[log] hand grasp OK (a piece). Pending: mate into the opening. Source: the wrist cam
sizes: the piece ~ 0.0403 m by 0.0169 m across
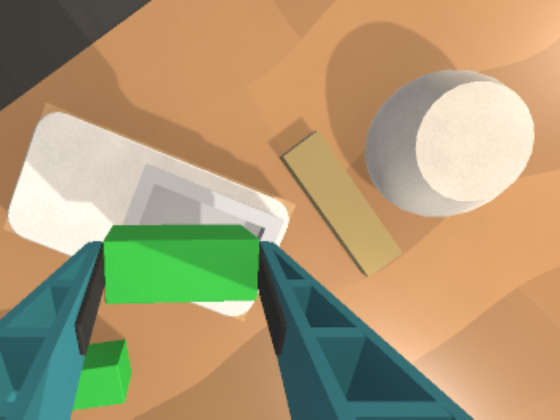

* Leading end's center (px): [177, 250]
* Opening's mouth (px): [200, 230]

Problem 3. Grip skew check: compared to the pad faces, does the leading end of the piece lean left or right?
Left

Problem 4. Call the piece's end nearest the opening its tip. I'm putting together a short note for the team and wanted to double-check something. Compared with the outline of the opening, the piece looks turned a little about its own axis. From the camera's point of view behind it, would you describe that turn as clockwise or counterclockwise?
Counterclockwise

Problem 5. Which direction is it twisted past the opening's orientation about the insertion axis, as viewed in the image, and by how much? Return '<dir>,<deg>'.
counterclockwise,22
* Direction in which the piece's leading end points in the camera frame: [-0.06, -0.18, 0.98]
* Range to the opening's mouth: 13.3 cm
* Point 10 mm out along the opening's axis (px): [202, 234]
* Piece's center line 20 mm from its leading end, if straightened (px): [176, 265]

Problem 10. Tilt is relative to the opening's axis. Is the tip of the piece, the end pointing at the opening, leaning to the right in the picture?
No

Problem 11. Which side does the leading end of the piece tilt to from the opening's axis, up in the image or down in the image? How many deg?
Up, 2°

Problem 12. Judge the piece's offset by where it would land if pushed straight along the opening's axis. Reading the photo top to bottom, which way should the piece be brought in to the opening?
Toward the top

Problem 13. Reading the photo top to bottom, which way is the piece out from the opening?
Toward the bottom
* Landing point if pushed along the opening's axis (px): [177, 244]

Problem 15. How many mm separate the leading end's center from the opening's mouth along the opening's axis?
Hard to tell when looking along the axis: about 7 to 21 mm. A side view would help.
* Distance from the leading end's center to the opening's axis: 9.4 mm
